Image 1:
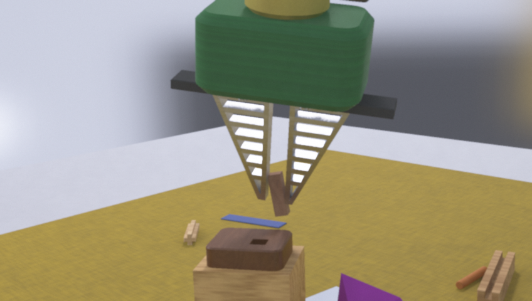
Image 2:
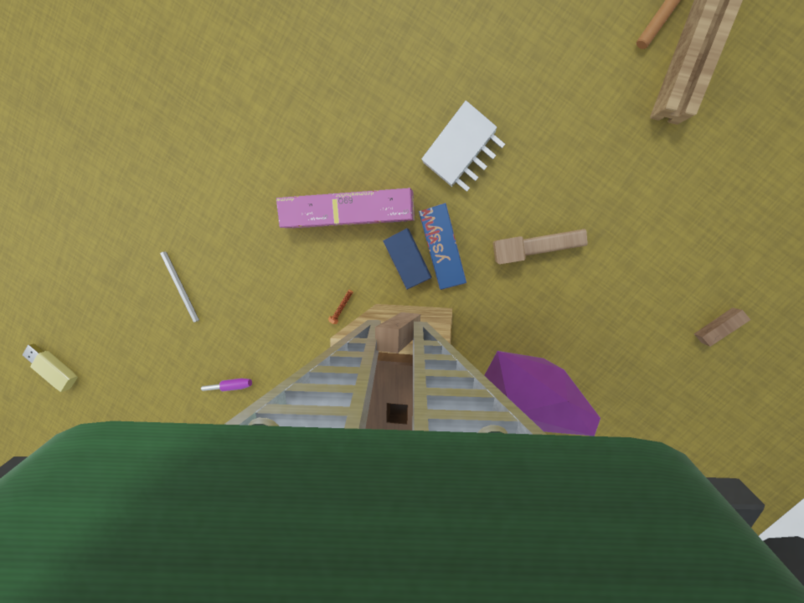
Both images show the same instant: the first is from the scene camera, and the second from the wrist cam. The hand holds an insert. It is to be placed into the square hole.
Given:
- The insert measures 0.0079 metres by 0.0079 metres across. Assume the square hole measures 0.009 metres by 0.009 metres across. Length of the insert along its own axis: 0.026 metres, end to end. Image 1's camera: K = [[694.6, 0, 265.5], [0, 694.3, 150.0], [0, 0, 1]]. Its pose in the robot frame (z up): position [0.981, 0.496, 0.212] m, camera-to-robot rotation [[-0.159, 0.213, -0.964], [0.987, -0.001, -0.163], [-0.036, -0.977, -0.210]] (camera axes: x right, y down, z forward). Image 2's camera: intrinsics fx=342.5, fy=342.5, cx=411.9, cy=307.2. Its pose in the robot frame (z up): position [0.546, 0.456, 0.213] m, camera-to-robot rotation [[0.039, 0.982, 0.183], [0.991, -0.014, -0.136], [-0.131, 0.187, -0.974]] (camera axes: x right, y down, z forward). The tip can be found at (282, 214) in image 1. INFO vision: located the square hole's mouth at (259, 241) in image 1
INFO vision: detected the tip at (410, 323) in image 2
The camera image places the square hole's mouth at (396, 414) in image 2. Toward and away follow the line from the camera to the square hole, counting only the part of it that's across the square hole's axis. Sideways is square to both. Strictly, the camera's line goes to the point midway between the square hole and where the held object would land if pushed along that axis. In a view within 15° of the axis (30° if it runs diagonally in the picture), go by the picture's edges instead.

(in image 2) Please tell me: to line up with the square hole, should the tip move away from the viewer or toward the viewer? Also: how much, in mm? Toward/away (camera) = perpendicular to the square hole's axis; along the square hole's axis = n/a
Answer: 40.1 mm away
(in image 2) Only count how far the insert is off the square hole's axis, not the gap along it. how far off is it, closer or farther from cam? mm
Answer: closer, 40.1 mm
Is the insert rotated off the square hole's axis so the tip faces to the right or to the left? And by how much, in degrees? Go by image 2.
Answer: 9 degrees right
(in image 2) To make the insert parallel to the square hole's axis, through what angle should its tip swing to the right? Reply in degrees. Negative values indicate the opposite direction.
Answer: -9
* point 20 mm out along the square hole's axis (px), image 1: (257, 207)
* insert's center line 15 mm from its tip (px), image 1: (278, 190)
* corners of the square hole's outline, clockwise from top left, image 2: (386, 403), (407, 405), (407, 424), (386, 422)
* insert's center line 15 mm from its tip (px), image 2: (397, 331)
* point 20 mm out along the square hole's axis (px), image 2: (387, 440)
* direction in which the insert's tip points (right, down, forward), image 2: [0.29, -0.17, 0.94]
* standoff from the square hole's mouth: 3.5 mm
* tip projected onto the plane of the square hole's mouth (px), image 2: (411, 321)
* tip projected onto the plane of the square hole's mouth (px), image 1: (282, 219)
